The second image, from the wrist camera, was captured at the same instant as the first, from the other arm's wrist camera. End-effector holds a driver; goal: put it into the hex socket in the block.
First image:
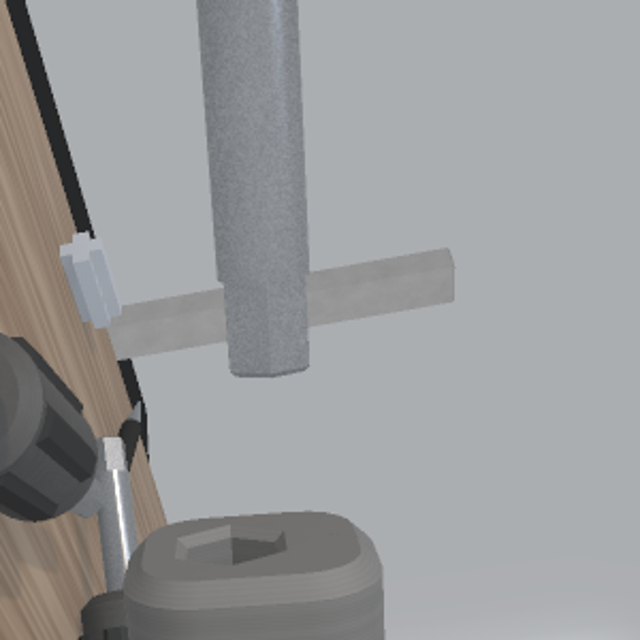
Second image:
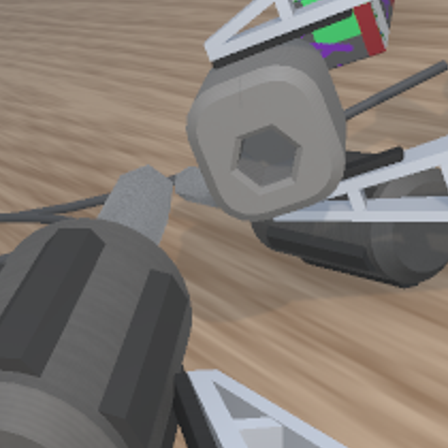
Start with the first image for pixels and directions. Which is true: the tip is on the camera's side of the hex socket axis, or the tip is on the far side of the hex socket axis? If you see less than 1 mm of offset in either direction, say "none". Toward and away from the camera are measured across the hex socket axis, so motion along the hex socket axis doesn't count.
Far side
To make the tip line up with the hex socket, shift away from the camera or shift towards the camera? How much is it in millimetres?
Towards, 17.0 mm
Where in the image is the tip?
[269, 370]
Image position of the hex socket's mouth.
[230, 544]
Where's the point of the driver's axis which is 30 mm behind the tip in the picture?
[251, 70]
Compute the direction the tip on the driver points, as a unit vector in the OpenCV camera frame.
[0.08, 0.93, 0.37]
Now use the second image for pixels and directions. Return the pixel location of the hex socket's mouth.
[265, 160]
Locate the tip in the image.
[145, 192]
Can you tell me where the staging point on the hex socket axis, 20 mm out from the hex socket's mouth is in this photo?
[255, 200]
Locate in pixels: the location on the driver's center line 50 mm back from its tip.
[85, 324]
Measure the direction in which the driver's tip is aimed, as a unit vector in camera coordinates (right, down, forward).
[0.28, -0.39, 0.88]
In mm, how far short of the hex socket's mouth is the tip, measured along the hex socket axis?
13.9 mm
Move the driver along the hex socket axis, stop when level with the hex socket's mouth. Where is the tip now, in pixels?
[159, 165]
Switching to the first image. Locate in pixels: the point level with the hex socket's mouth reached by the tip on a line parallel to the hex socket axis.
[276, 492]
